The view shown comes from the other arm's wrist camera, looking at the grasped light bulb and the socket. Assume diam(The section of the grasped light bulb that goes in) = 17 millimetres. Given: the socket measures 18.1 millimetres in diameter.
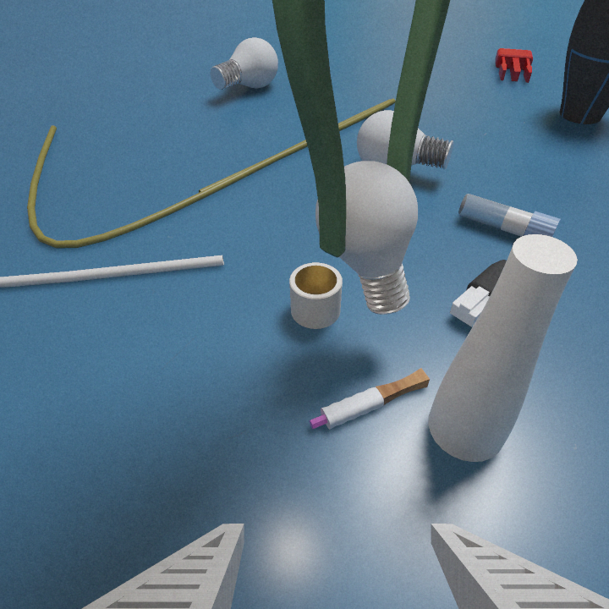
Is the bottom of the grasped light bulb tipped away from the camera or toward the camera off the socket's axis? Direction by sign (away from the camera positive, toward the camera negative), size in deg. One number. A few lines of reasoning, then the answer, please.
If it were straight, the grasped light bulb would be seen about 44° from end-on
It's seen about 56° from end-on
Its upper end leans 56 - 44 = 12° away from the camera, so its bottom points toward the camera
Answer: -12

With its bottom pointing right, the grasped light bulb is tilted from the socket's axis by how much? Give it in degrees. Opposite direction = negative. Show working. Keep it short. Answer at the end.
Bottom at (388, 302)
50 mm back along its center line: (357, 180)
If it were straight, that would be at (407, 191)
The difference has a component of 49.0 px left
At about 3.14 px/mm, that's 49.0 / 3.14 = 15.6 mm
Its upper end leans asin(15.6 / 50) = 18° that way, so its bottom points right
Answer: 18

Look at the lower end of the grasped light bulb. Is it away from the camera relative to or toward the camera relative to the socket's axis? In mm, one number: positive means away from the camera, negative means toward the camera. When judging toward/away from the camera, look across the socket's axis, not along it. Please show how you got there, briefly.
Bottom at (388, 302), socket at (315, 279)
Gap along the axis ≈ 7.3 mm
Pushed straight in, it lands at (386, 315)
Its miss has a component of 29.9 px toward the camera
Scale that way ≈ 1.74 px/mm
Offset = 29.9 / 1.74 = 17.2 mm
Answer: -17.2

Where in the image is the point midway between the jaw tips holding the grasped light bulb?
(365, 224)

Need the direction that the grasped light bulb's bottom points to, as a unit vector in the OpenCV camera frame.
[0.30, 0.81, 0.51]

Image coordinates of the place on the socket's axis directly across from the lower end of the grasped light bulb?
(316, 266)
